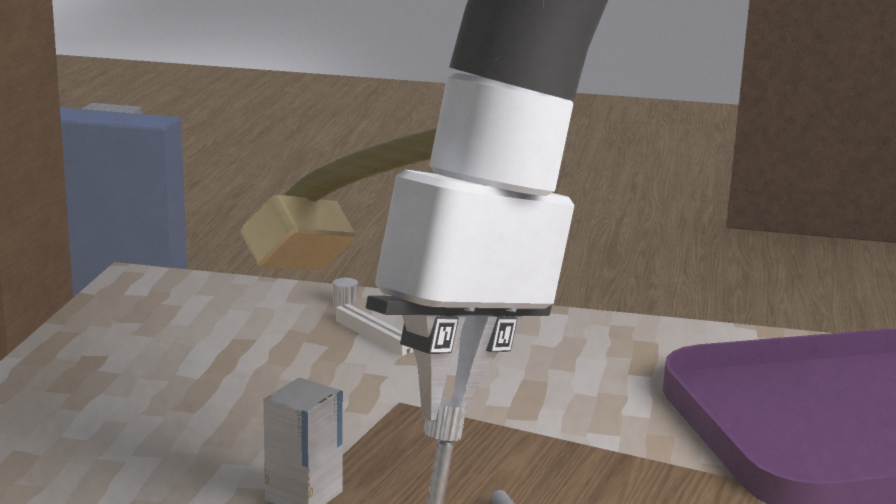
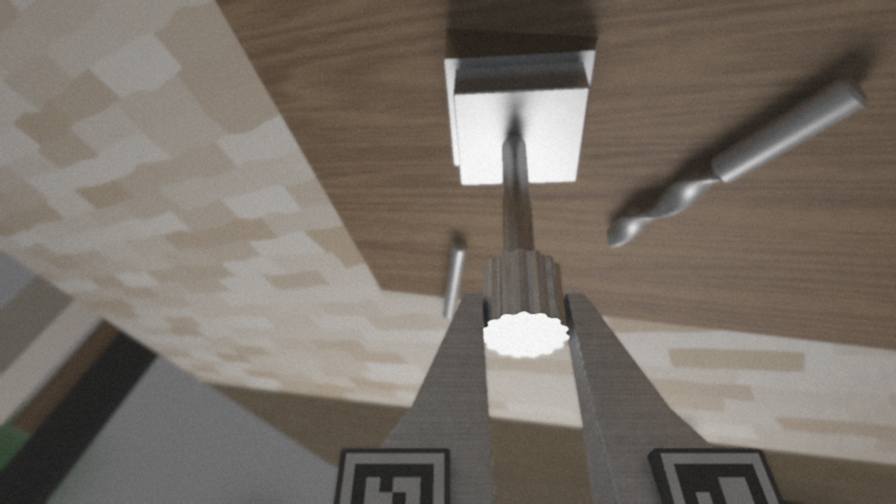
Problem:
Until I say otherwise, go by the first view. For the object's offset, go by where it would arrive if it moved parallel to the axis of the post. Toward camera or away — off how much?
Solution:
1 mm away from the camera.
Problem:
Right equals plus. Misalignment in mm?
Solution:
-2 mm
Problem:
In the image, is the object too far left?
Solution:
Yes
